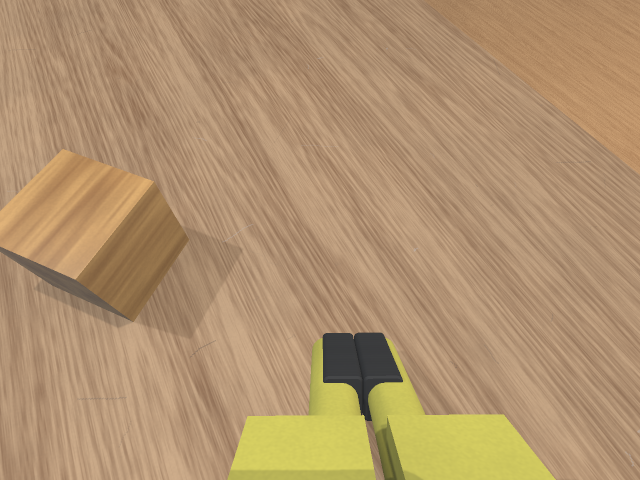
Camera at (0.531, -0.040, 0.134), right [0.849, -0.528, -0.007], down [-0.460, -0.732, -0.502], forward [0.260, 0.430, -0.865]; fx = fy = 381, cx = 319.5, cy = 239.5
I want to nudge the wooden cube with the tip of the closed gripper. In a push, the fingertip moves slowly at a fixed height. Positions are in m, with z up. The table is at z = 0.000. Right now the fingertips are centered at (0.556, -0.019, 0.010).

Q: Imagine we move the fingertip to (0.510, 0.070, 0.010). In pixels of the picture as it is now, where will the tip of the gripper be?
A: (127, 219)

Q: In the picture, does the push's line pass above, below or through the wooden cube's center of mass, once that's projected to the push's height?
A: Above it

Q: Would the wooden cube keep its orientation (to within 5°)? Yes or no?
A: No

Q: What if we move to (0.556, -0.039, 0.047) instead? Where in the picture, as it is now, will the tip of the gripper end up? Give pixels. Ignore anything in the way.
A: (419, 387)

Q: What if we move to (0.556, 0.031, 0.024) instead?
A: (275, 217)
